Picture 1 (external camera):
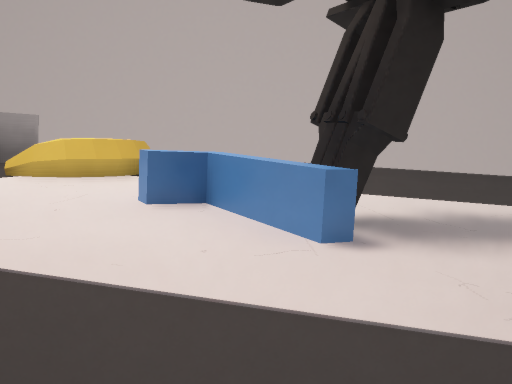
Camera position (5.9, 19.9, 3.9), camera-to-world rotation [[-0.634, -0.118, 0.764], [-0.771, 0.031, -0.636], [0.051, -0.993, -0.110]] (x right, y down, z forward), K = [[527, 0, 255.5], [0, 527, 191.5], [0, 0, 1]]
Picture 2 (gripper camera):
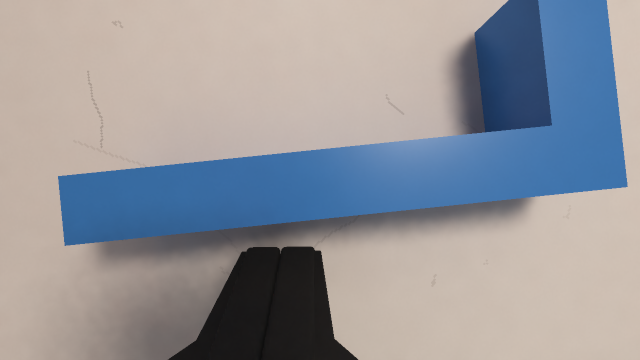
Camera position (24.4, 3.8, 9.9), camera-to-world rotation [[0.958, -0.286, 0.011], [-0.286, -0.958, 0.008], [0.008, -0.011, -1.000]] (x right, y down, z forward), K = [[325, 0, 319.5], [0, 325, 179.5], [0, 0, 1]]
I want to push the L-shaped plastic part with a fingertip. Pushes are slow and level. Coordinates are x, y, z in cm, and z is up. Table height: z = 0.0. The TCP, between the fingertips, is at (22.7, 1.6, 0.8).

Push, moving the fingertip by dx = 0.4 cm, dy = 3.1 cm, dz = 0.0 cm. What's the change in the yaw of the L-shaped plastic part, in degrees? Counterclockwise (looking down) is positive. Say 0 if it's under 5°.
-19

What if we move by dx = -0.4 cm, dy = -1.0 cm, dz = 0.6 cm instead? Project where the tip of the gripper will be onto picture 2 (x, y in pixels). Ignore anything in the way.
(278, 329)

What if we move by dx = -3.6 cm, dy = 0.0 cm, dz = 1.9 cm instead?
(115, 353)
